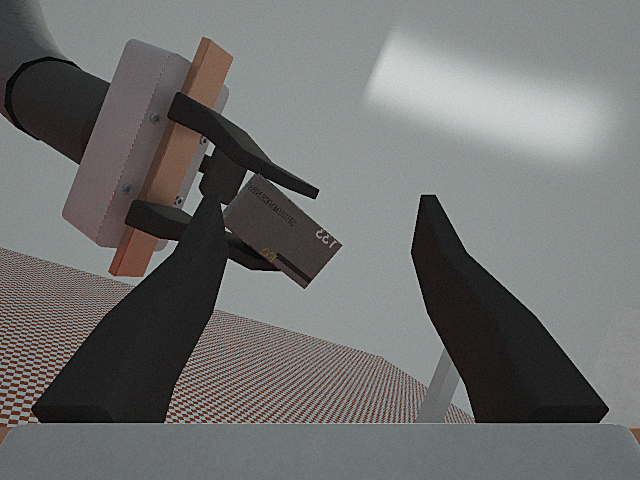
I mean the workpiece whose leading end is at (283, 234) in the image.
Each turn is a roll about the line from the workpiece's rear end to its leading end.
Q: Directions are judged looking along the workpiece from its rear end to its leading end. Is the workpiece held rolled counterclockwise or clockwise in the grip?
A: Counterclockwise
